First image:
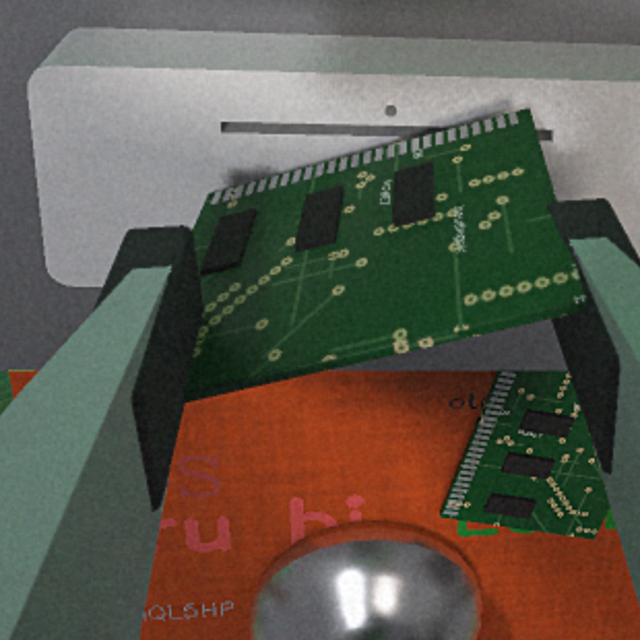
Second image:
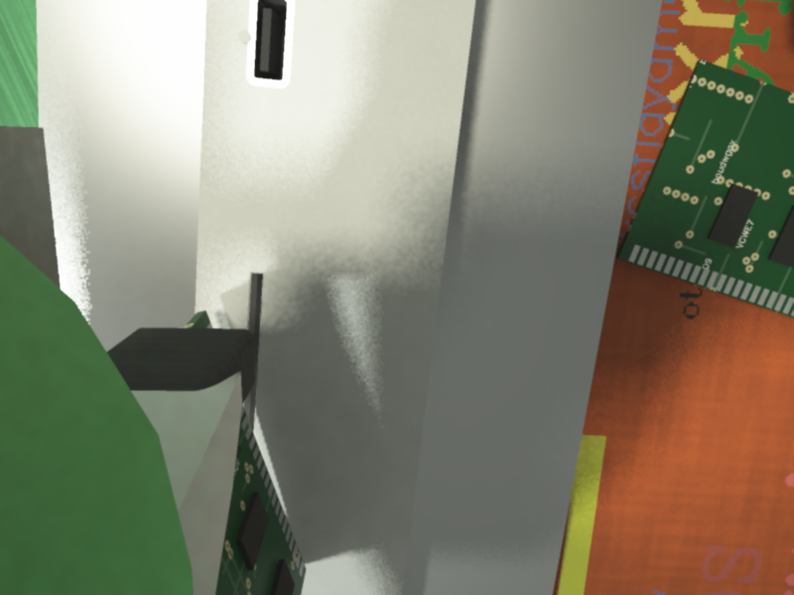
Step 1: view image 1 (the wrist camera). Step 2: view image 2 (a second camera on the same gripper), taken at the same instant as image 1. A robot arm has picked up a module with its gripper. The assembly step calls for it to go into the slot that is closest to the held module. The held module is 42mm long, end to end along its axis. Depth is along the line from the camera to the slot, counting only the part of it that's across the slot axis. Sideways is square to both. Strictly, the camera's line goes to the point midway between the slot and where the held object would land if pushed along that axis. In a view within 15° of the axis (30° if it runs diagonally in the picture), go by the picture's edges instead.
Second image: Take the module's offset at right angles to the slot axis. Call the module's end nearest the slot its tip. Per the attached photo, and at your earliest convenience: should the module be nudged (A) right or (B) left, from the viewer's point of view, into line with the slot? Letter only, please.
B
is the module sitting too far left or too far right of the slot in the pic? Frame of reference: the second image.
too far right
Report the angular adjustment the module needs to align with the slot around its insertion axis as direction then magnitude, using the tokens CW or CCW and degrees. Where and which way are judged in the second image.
CW 21
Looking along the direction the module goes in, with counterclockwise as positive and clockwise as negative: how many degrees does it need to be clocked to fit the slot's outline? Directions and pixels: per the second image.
-21°
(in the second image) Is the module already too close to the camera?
No
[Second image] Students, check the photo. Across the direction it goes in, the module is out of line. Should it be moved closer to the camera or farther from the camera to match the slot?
Closer
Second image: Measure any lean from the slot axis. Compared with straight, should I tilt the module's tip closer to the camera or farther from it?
Farther from the camera.
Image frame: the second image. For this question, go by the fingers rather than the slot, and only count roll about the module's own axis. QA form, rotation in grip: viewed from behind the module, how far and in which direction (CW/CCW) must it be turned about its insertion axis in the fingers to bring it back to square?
16° CW
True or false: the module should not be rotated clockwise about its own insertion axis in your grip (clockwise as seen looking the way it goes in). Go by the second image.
False
